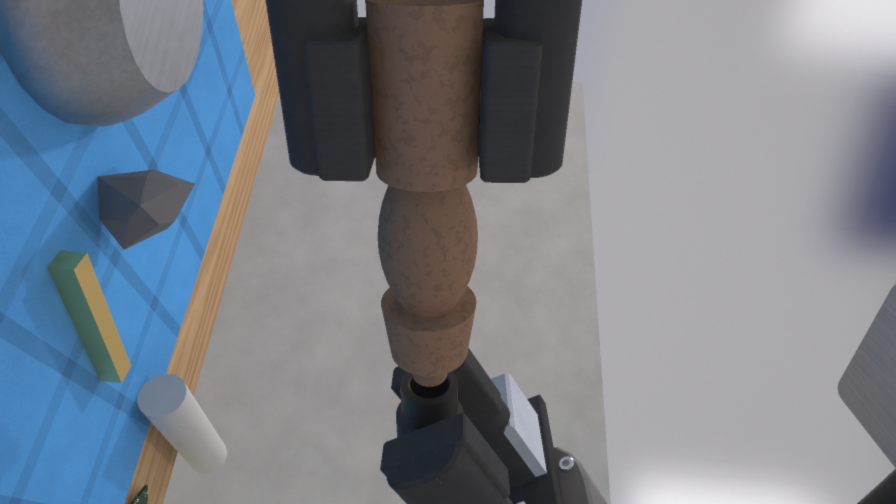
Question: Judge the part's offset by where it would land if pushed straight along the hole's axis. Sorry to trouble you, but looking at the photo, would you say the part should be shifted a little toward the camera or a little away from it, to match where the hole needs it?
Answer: away

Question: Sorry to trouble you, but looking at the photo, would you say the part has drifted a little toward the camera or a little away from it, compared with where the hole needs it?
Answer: toward
